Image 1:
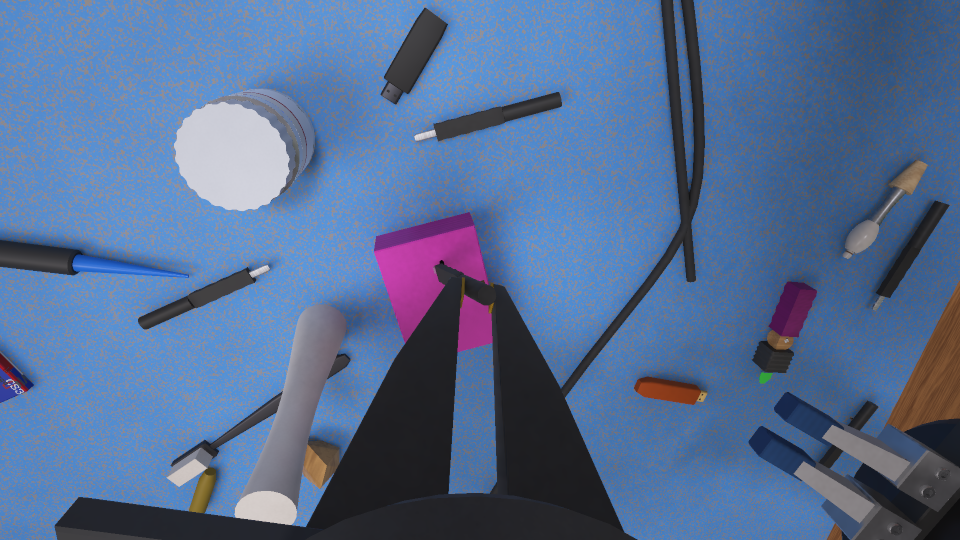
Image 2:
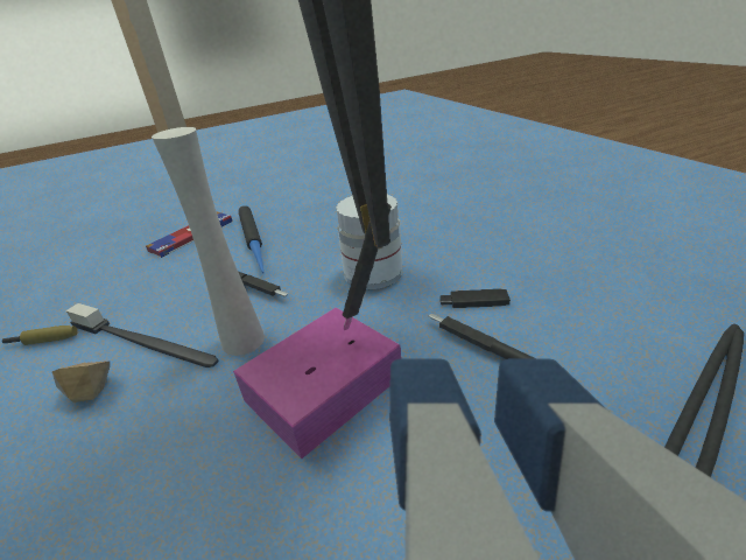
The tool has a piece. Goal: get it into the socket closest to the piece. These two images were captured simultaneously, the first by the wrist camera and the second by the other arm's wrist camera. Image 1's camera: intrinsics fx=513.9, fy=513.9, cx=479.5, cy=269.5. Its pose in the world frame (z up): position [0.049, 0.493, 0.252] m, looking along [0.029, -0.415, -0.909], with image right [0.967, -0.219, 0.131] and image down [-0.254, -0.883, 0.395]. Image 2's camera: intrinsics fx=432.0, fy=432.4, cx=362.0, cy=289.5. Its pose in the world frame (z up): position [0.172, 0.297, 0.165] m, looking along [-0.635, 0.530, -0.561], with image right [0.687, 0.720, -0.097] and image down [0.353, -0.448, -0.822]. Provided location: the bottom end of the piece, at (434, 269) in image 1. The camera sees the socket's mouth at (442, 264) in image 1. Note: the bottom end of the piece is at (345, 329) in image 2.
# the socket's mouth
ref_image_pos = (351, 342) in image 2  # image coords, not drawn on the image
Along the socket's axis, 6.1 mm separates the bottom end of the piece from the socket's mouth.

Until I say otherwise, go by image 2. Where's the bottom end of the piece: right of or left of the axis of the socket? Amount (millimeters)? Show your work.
Tip at (345, 329), socket at (351, 342)
Gap along the axis ≈ 6.1 mm
Pushed straight in, it lands at (347, 338)
Its miss has a component of 3.4 px left
Scale that way ≈ 1.98 px/mm
Offset = 3.4 / 1.98 = 1.7 mm
Answer: Left, 1.7 mm
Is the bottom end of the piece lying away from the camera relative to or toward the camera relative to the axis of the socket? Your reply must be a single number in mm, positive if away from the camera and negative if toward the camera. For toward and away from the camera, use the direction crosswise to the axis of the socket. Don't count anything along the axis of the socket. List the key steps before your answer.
Image 2: tip at (345, 329), socket at (351, 342)
Image 1: tip at (434, 269), socket at (442, 264)
Let g be the gap along the axis, d the offset away from image 2's camera, and s the offset to the right in image 2
s ≈ -1.7 mm
In image 2 it looks 6.9 mm out along the axis: 0.76 g + 0.65 d = 6.9
In image 1 it looks -3.9 mm across the axis (right is positive): -0.86 d + 0.51 s = -3.9
Solving: g = 6.1 mm, d = 3.5 mm
Answer: 3.5
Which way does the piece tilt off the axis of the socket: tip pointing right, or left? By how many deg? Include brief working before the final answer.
Tip at (345, 329)
50 mm back along its center line: (370, 246)
If it were straight, that would be at (332, 240)
The difference has a component of 37.0 px right
At about 2.3 px/mm, that's 37.0 / 2.3 = 16.1 mm
Its back end leans asin(16.1 / 50) = 19° that way, so its tip points left
Answer: Left, 19°
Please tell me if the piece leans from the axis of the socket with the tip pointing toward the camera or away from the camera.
Away
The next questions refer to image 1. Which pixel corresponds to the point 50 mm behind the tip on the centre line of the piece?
(468, 286)
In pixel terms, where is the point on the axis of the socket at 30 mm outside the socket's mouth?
(446, 290)
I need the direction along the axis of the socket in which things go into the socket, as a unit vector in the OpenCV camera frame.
[-0.13, -0.39, 0.91]
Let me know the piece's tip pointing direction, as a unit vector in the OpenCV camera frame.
[-0.34, -0.13, 0.93]
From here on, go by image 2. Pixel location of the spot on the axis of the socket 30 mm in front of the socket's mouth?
(344, 293)
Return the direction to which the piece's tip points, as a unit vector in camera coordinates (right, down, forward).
[-0.24, 0.77, 0.59]
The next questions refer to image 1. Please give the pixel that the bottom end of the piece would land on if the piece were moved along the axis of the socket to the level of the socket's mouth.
(434, 264)
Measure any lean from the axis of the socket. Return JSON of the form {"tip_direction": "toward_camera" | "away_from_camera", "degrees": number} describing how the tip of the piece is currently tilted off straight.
{"tip_direction": "away_from_camera", "degrees": 14}
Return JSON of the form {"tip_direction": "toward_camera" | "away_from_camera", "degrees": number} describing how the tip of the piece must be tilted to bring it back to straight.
{"tip_direction": "toward_camera", "degrees": 14}
